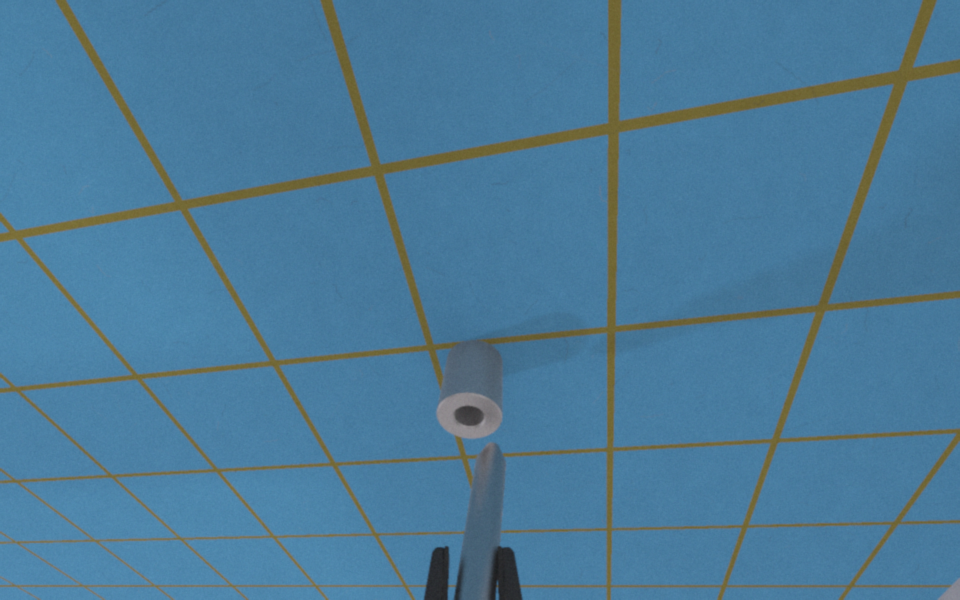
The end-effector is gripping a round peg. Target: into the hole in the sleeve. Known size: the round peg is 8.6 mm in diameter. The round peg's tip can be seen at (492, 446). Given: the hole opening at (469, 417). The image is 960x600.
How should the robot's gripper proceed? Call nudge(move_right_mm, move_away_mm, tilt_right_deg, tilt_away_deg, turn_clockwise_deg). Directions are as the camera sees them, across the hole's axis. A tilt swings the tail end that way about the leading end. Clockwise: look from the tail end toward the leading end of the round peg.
nudge(-7.4, -6.4, 4, 1, 0)
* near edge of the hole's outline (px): (469, 407)
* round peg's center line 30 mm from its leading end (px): (479, 559)
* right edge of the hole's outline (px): (484, 418)
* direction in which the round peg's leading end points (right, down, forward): [0.14, -0.50, 0.85]

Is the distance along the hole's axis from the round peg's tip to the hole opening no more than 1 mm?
no
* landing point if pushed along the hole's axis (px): (493, 433)
